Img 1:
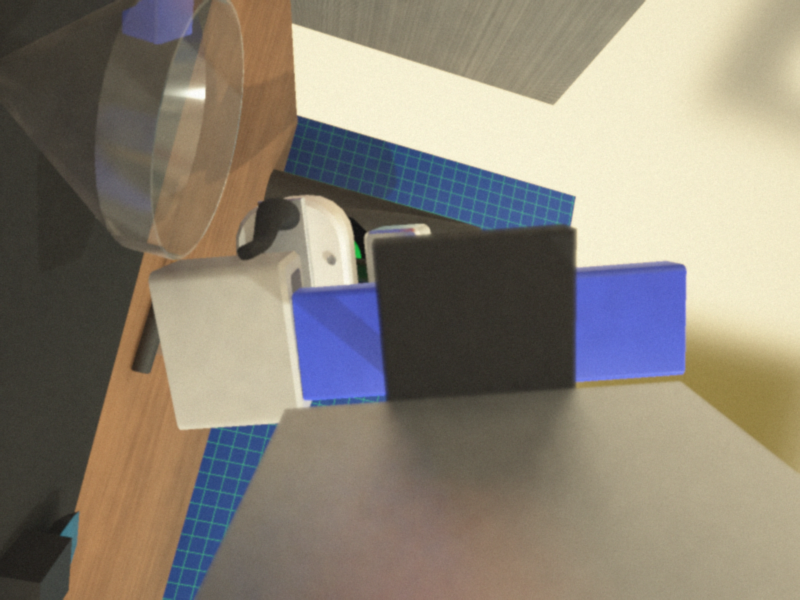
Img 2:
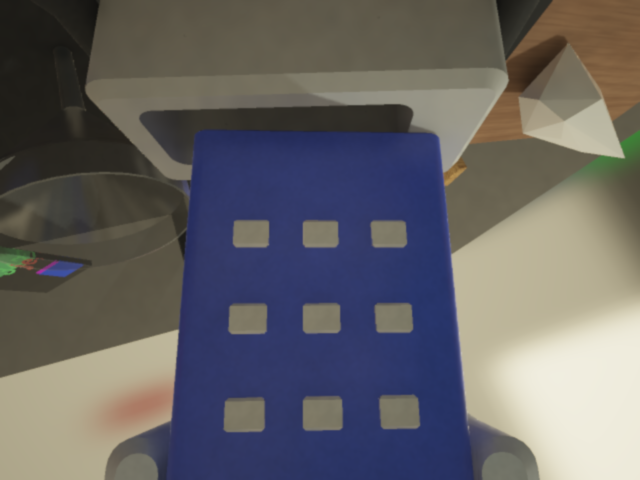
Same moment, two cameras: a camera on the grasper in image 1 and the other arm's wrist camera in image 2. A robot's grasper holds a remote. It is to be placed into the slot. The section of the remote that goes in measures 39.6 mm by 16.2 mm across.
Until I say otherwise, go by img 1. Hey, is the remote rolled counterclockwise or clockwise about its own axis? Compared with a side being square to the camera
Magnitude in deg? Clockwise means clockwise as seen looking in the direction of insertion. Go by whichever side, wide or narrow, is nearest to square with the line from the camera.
counterclockwise, 14°

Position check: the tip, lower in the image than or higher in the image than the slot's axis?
lower

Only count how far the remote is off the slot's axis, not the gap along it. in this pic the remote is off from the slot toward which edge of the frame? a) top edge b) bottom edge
b

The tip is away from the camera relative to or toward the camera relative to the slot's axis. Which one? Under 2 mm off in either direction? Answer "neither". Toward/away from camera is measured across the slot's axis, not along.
toward

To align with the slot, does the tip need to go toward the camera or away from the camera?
away

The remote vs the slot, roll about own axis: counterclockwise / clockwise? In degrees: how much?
clockwise, 4°

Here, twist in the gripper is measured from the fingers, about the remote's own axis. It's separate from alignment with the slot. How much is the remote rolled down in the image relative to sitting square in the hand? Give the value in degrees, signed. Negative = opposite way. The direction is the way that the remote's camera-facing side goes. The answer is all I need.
-4

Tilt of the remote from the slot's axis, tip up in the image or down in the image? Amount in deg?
0°
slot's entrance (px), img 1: (302, 324)
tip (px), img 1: (301, 343)
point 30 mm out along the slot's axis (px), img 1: (381, 318)
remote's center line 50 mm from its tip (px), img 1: (437, 333)
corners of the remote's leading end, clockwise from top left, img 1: (290, 294), (300, 287), (311, 387), (303, 402)
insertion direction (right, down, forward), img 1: [-1.00, 0.07, 0.02]
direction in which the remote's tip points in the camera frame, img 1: [-1.00, 0.07, 0.02]
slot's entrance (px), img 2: (280, 138)
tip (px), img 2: (317, 154)
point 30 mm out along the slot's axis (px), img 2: (277, 326)
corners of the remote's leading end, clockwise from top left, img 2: (191, 127), (443, 131), (415, 174), (213, 172)
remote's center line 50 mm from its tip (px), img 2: (320, 472)
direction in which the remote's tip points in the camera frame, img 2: [-0.01, -0.96, 0.27]
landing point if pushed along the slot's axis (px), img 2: (317, 153)
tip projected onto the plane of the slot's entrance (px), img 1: (301, 343)

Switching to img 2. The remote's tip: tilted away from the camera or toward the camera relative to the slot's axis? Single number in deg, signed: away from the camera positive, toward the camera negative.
0
